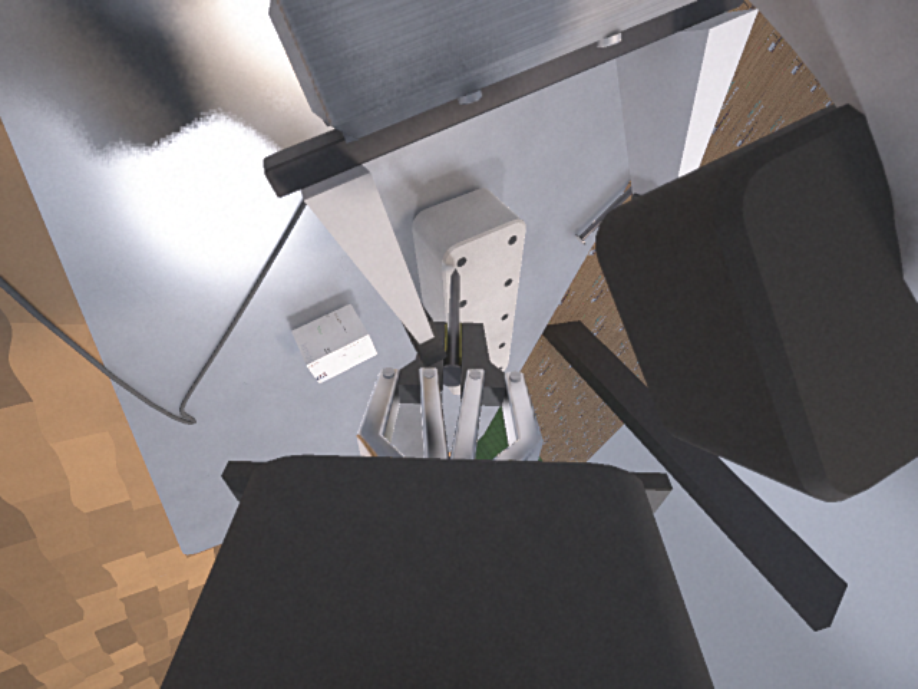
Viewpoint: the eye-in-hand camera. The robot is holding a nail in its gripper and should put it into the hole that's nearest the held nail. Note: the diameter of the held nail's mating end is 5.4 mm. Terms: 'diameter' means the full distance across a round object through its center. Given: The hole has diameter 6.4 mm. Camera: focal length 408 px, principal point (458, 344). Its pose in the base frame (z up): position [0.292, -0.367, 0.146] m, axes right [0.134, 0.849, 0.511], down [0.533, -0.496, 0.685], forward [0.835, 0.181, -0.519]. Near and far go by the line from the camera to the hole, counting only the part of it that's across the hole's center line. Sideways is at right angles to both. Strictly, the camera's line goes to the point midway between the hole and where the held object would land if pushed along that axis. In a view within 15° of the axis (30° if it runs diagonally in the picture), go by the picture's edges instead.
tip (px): (455, 269)
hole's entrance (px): (461, 262)
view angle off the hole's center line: 50.1°
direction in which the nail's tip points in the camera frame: [0.01, -0.67, 0.74]
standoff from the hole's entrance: 1.5 mm
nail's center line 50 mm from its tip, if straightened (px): (508, 330)
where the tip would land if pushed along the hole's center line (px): (454, 267)

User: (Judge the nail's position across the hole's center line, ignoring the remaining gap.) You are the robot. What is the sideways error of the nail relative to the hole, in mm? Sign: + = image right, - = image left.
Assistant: -4.9 mm

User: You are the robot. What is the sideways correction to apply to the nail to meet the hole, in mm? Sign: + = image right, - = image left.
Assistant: +4.9 mm

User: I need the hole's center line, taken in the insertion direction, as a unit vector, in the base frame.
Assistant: [0.00, 0.00, -1.00]

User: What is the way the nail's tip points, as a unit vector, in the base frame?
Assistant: [0.27, 0.48, -0.84]

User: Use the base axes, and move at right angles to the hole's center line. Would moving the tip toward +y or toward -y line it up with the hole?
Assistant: +y

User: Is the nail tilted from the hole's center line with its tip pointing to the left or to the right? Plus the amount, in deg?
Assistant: right, 20.6°

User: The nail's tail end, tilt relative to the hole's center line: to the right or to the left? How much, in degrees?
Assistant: left, 20.6°

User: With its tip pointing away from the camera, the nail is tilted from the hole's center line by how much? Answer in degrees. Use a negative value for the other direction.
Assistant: 26.4

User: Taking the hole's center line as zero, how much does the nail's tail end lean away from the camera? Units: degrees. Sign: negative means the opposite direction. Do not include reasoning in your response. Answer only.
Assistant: -26.4
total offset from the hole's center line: 5.0 mm
